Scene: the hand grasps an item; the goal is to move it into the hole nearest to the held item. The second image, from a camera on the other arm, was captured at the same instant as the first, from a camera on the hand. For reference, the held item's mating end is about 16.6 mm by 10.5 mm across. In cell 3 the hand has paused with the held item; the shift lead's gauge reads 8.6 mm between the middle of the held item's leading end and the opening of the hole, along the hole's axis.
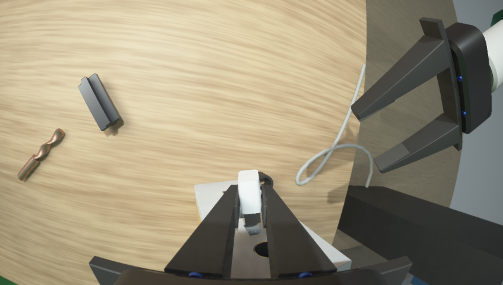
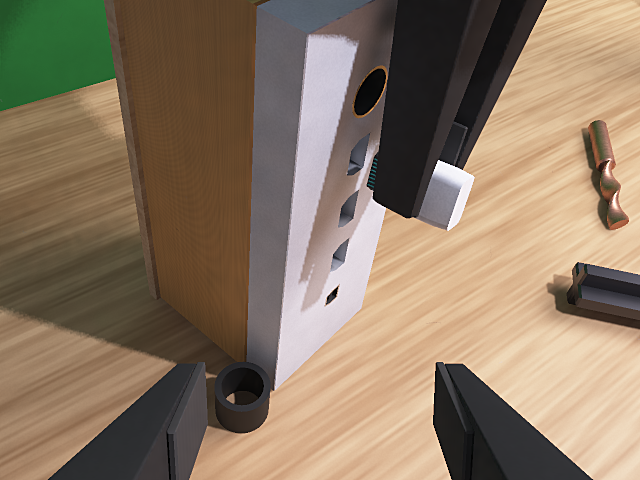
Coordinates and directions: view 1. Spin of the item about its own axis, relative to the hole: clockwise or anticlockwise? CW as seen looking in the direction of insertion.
Clockwise
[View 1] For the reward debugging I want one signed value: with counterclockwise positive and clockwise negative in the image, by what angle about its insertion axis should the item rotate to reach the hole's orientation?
19°
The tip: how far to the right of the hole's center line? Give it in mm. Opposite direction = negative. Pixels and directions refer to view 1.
0
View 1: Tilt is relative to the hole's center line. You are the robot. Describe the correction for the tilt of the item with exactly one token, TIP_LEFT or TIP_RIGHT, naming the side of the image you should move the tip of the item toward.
TIP_LEFT
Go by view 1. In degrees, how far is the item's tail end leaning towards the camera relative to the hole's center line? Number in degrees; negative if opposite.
7
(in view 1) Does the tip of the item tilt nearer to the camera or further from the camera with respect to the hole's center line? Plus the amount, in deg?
Further, 7 deg
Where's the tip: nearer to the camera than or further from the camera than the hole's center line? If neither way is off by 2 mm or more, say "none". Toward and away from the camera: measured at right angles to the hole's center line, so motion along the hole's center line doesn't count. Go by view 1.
none
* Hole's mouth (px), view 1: [253, 228]
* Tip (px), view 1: [253, 218]
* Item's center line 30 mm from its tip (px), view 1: [248, 180]
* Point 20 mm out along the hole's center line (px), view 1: [252, 204]
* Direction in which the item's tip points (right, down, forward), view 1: [0.10, 0.96, 0.25]
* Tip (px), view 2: [376, 168]
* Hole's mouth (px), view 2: [358, 156]
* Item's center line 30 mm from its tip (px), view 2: [451, 199]
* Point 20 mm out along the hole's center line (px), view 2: [401, 183]
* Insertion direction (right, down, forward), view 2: [-0.76, -0.53, 0.38]
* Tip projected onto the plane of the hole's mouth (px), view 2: [358, 156]
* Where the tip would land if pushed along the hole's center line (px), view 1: [253, 228]
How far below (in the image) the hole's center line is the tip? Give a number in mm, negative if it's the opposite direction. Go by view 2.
0
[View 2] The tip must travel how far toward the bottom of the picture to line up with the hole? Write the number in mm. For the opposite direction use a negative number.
0
